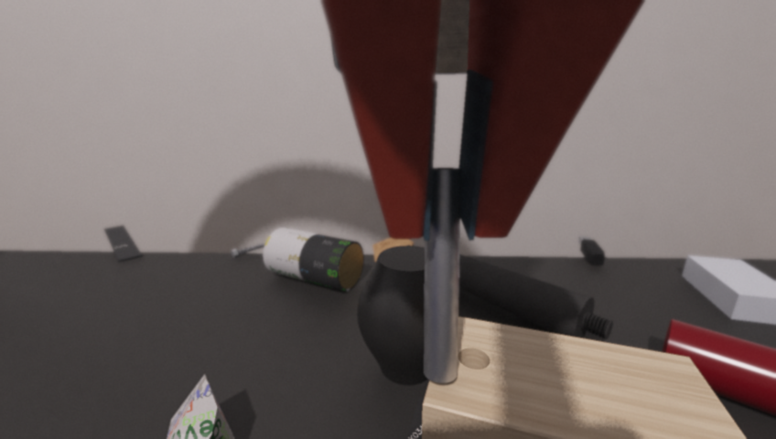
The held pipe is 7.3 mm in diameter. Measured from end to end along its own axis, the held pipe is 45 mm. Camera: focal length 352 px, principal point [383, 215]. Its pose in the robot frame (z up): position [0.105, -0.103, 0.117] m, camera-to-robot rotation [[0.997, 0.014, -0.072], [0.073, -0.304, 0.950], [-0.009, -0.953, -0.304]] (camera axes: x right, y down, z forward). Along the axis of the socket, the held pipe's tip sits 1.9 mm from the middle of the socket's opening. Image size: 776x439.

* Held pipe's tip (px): [440, 372]
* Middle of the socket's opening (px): [473, 358]
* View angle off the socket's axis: 51°
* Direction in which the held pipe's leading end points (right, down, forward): [0.01, 0.99, 0.16]
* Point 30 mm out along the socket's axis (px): [483, 244]
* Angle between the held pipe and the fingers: 18°
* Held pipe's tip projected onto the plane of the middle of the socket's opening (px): [439, 379]
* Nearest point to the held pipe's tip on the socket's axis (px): [474, 351]
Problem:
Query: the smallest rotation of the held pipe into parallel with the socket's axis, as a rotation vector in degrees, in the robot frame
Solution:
[8, 1, 0]
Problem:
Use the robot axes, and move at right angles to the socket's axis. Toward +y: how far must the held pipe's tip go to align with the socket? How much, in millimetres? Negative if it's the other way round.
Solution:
7.5
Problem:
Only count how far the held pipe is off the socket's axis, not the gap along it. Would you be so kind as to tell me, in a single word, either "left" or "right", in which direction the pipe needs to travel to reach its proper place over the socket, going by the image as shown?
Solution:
right
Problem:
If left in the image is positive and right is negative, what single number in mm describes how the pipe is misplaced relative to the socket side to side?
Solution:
+7.4 mm
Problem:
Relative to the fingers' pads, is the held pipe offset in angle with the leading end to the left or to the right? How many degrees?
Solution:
0°
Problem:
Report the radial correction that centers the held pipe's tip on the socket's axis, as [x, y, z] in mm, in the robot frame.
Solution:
[8.8, 7.5, 0.0]
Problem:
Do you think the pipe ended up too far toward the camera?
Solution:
Yes
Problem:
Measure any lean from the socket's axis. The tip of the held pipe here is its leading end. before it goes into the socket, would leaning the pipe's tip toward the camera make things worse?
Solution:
yes
